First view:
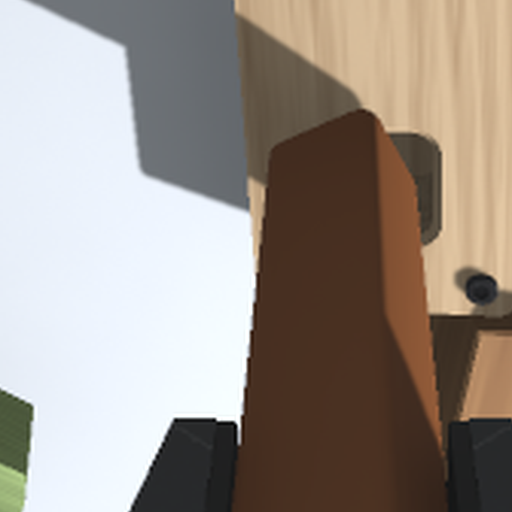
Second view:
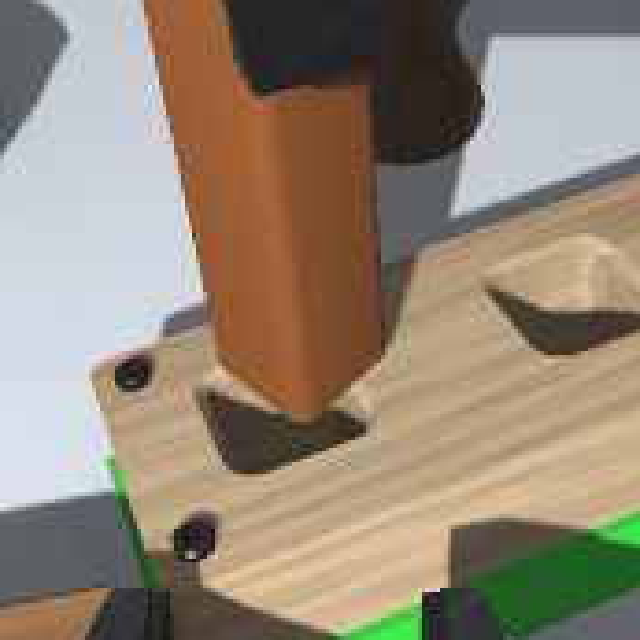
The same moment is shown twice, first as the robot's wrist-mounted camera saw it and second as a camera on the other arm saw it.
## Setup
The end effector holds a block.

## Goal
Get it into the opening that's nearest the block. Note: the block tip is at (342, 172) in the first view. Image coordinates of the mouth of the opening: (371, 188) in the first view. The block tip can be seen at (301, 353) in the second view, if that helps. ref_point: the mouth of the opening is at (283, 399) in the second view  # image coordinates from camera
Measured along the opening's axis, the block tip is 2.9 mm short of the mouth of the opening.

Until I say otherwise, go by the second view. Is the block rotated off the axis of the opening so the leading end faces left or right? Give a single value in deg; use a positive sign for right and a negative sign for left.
-1
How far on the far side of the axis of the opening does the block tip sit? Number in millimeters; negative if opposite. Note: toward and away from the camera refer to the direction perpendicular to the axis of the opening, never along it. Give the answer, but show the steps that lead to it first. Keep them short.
The second view: leading end at (301, 353), opening at (283, 399)
The first view: leading end at (342, 172), opening at (371, 188)
Let g be the gap along the axis, d the offset away from the second view's camera, and s the offset to the right in the second view
s ≈ 3.5 mm
In the second view it looks 5.4 mm out along the axis: 0.69 g + 0.72 d - 0.01 s = 5.4
In the first view it looks -4.5 mm across the axis (right is positive): -1.0 d + 0.07 s = -4.5
Solving: g = 2.9 mm, d = 4.7 mm
=> 4.7
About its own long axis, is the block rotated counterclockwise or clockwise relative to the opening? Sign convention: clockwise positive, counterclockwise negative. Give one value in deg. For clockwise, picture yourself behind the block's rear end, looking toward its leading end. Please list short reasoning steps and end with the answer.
Across its leading end, its midline runs from (255, 393) to (345, 315)
Matched to the opening, that would run from (240, 375) to (361, 331)
So it's rolled about 24° counterclockwise
=> -24
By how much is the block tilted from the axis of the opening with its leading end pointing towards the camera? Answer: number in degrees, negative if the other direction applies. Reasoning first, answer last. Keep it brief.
If it were straight, the block would be seen about 46° from end-on
It's seen about 40° from end-on
Its rear end leans 46 - 40 = 6° towards the camera, so its leading end points away from the camera
=> -6
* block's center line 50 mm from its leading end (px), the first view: (343, 421)
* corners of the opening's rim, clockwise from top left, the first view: (308, 134), (432, 137), (432, 241), (313, 236)
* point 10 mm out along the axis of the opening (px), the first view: (365, 226)
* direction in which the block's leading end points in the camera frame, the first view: [0.00, -0.40, 0.91]
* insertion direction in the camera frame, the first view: [0.11, -0.40, 0.91]
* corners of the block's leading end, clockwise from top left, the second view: (210, 359), (300, 285), (394, 347), (303, 430)
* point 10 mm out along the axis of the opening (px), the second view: (272, 344)
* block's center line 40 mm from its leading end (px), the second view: (270, 120)
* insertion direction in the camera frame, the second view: [0.12, 0.80, 0.59]
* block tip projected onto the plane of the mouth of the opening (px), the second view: (304, 369)
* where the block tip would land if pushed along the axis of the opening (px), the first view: (345, 162)
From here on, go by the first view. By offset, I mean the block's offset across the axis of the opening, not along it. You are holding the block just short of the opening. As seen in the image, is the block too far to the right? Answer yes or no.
No
